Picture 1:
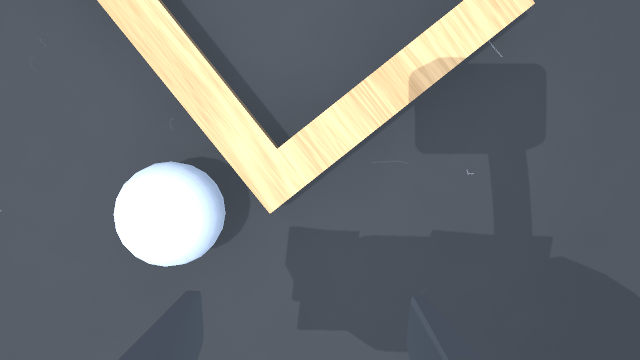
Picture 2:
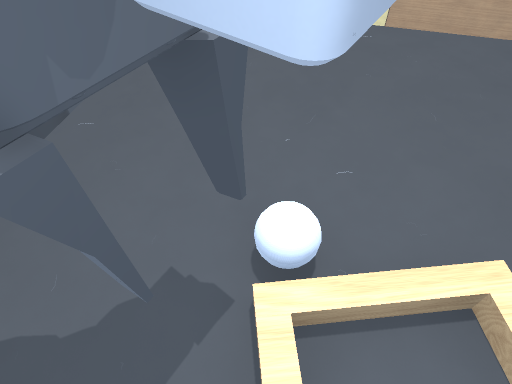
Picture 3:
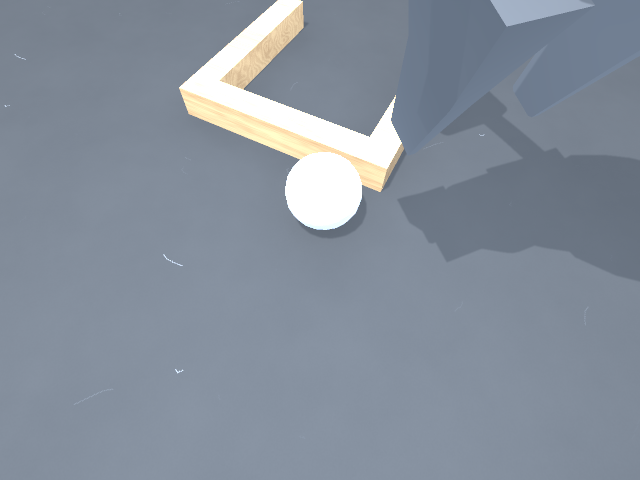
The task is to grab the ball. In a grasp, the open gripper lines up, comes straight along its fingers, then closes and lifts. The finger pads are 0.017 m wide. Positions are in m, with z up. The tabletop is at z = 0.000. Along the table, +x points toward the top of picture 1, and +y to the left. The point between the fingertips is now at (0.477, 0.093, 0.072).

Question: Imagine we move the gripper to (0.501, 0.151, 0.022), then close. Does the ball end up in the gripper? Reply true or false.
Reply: true

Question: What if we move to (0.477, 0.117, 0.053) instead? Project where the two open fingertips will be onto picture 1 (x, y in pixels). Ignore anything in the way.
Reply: (146, 292) and (324, 296)

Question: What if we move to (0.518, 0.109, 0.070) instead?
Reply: (146, 176) and (353, 182)

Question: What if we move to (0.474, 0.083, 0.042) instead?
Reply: (251, 290) and (414, 294)

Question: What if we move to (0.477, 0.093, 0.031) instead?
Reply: (231, 273) and (382, 276)
